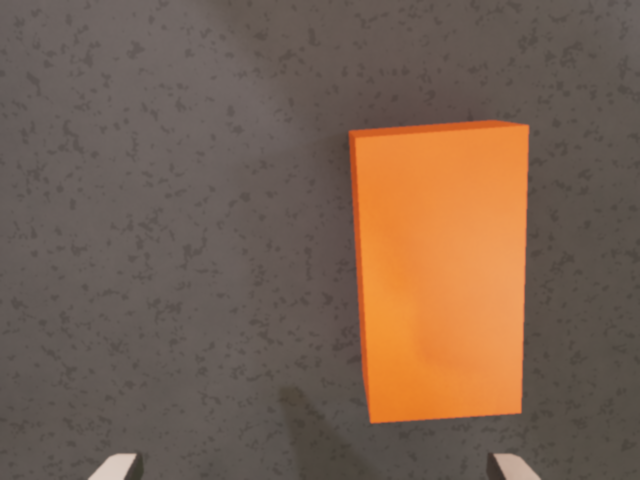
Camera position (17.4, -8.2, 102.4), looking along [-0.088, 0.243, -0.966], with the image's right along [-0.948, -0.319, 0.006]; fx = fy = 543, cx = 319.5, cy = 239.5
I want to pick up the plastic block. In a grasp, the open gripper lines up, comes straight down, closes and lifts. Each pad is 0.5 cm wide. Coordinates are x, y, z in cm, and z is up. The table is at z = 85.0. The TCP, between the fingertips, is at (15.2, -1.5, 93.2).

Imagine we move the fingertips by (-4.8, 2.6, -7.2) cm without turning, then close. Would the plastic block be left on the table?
Yes

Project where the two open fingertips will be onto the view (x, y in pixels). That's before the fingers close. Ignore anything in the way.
(324, 423) and (521, 423)

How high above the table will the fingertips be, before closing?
0.9 cm

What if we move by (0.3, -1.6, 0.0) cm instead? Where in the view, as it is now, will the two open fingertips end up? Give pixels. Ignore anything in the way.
(149, 388) and (506, 388)

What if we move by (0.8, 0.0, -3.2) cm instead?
(151, 371) and (420, 372)
